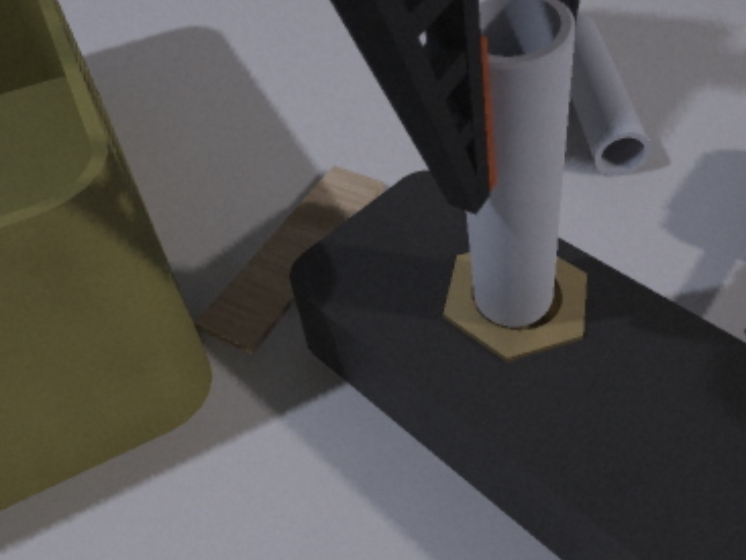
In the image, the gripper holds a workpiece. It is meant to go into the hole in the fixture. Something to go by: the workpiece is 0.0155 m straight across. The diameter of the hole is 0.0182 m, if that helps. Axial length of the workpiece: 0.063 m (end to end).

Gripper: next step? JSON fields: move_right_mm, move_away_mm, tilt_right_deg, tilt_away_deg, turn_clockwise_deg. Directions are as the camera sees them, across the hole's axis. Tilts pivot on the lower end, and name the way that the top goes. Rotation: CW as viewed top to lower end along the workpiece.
{"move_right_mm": 0.7, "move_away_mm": 1.5, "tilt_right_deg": 4, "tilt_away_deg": 8, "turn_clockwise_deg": 0}
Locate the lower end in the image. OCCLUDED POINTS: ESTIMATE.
(513, 292)
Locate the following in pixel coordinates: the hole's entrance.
(516, 293)
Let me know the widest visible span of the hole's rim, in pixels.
91
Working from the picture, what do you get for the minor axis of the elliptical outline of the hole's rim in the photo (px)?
70
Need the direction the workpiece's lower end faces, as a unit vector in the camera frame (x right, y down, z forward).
[0.12, 0.58, 0.81]
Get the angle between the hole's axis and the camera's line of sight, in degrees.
39
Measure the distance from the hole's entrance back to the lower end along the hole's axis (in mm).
2
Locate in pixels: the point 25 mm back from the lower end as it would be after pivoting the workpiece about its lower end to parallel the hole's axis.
(524, 200)
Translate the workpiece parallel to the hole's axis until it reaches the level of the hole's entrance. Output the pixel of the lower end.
(512, 298)
